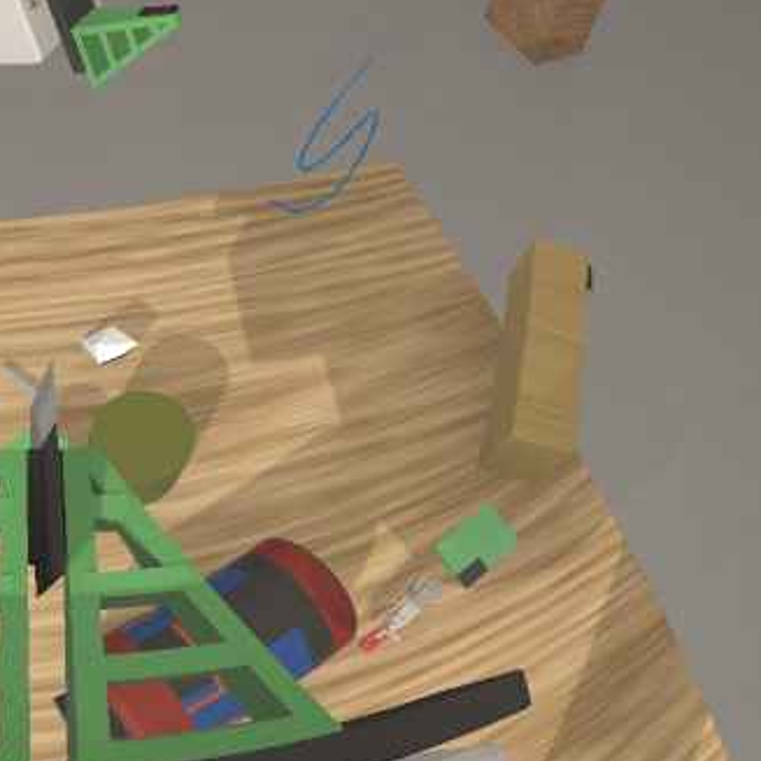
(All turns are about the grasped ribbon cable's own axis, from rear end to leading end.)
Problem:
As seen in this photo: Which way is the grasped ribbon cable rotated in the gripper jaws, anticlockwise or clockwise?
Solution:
clockwise

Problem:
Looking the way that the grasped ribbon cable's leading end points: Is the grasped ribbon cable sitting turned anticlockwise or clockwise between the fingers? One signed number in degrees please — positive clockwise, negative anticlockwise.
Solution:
8.7

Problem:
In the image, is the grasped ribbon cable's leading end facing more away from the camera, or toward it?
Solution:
away
